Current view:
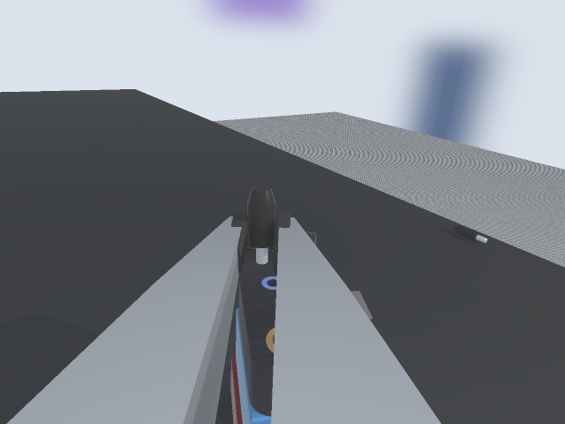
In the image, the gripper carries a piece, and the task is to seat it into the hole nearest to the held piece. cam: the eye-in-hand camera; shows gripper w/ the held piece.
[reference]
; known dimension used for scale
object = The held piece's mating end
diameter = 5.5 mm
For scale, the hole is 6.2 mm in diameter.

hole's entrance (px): x=273, y=282
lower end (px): x=261, y=262
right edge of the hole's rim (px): x=279, y=283
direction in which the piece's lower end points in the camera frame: [-0.02, 0.91, 0.42]
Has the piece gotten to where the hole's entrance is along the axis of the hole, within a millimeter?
no
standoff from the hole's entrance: 1.08 cm
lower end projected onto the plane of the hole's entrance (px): x=261, y=282
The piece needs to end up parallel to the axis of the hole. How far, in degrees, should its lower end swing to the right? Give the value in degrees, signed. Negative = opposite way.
-2
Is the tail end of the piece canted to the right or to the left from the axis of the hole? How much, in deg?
left, 2 deg
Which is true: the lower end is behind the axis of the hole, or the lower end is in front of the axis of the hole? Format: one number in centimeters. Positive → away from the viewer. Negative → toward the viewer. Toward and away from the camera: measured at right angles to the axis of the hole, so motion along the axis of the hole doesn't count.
0.02
